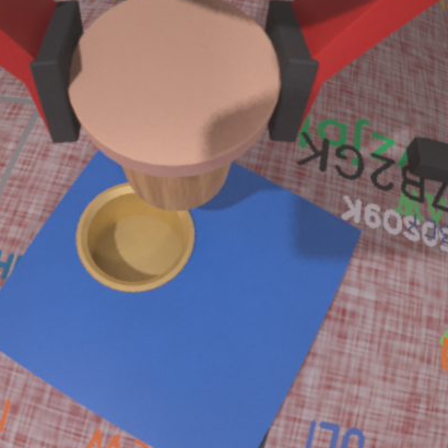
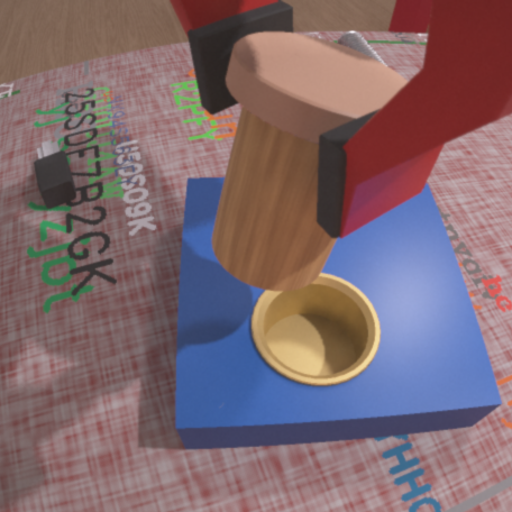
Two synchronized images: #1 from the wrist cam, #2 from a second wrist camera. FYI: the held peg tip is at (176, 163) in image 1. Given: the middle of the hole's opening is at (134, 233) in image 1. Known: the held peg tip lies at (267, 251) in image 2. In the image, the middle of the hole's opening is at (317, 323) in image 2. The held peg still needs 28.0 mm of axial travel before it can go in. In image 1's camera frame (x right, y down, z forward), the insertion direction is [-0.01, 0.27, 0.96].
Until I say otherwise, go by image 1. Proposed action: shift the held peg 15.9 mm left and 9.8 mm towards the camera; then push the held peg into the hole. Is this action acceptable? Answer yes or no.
No. Tilt the held peg's top 12° away from the camera, pivoting on its tip. Then make that move, and push it straight in.
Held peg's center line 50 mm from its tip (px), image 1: (174, 78)
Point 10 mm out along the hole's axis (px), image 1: (131, 221)
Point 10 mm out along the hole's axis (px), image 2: (322, 307)
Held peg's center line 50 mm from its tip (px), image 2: (325, 89)
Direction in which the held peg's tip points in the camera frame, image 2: [-0.30, 0.57, 0.77]
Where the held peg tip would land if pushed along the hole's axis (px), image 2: (262, 306)
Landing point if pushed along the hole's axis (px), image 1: (176, 204)
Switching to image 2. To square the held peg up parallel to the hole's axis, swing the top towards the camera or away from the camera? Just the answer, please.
Towards
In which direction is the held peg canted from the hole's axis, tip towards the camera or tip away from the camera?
Towards
